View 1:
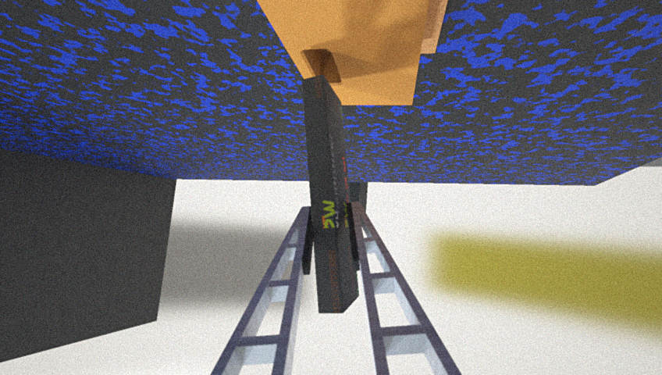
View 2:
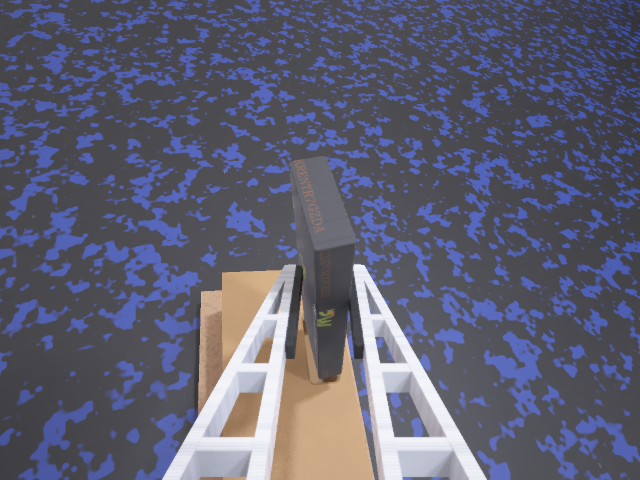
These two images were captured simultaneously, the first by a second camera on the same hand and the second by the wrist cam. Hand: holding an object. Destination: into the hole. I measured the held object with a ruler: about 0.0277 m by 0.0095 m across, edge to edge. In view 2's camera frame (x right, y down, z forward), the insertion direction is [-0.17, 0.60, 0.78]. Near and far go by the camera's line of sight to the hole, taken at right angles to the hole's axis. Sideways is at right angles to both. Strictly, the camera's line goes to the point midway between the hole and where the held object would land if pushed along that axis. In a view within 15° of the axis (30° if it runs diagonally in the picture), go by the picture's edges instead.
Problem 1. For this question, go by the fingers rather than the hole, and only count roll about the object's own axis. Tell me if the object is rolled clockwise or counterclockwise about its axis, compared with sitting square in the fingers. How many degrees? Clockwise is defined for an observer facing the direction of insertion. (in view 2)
Counterclockwise, 14.2 degrees
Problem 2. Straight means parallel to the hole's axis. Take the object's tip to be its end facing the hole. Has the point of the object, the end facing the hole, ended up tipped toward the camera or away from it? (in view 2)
Away from it
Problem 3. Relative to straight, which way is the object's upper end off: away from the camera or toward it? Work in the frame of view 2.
Its upper end is off toward the camera.
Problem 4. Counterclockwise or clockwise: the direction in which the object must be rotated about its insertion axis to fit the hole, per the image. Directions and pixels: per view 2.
clockwise
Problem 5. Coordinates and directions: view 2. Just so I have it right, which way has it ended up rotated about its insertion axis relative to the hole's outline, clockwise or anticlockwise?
Anticlockwise
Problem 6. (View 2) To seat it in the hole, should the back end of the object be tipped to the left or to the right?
right
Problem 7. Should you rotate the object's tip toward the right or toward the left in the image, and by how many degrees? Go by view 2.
Toward the left, 8.3°
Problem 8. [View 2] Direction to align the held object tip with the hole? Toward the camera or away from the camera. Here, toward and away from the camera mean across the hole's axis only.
Away
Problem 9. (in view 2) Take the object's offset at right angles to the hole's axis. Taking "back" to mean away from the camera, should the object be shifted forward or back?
back
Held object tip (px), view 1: [323, 91]
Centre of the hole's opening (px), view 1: [323, 69]
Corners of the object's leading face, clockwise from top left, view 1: [300, 79], [323, 74], [341, 102], [322, 106]
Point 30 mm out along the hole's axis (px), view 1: [318, 133]
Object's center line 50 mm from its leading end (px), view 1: [332, 205]
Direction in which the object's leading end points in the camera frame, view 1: [-0.08, -0.98, 0.16]
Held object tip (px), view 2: [322, 343]
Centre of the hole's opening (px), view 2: [319, 347]
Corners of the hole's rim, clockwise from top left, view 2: [302, 317], [327, 315], [339, 380], [311, 383]
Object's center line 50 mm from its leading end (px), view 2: [321, 283]
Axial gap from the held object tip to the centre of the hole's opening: 12.2 mm
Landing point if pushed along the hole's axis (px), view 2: [317, 355]
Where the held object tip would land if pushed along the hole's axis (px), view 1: [325, 65]
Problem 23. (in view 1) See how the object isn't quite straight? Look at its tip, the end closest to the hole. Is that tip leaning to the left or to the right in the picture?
Left
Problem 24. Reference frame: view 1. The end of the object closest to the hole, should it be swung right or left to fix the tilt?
It should be swung right.
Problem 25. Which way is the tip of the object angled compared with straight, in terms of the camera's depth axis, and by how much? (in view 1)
Away from the camera, 3.1°
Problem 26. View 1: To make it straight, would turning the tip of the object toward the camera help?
Yes
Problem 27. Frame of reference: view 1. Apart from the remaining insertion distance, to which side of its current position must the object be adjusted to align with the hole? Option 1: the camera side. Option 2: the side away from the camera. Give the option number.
2
